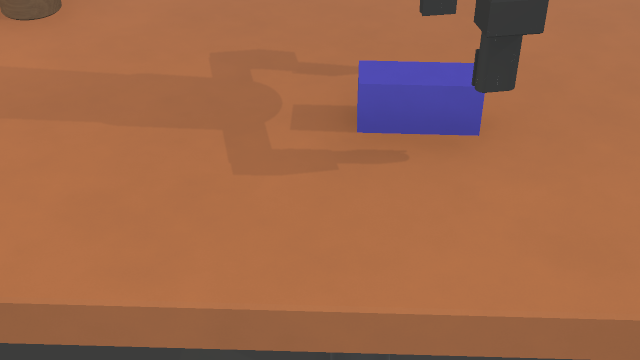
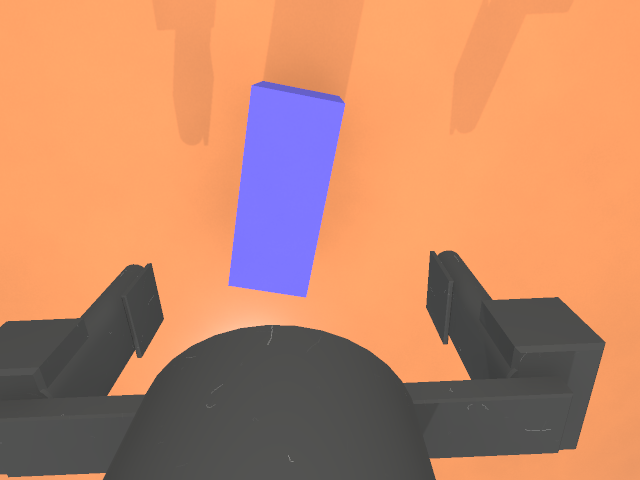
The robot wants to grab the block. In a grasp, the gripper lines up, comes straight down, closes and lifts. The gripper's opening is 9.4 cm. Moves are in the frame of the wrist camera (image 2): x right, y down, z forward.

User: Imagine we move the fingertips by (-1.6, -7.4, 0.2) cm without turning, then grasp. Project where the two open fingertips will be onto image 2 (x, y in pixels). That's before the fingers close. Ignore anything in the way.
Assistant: (115, 80) and (381, 69)

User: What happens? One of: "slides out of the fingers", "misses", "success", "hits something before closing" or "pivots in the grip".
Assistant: success

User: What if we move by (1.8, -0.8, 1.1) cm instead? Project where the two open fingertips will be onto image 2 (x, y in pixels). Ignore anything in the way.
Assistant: (217, 266) and (466, 255)

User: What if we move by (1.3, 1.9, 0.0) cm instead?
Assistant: (196, 346) and (465, 335)

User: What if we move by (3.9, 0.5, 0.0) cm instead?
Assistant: (271, 304) and (540, 292)

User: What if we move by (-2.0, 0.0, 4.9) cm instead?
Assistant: (157, 278) and (358, 269)

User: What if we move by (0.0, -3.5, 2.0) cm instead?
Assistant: (178, 196) and (414, 186)

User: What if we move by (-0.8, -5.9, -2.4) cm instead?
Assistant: (99, 99) and (421, 85)
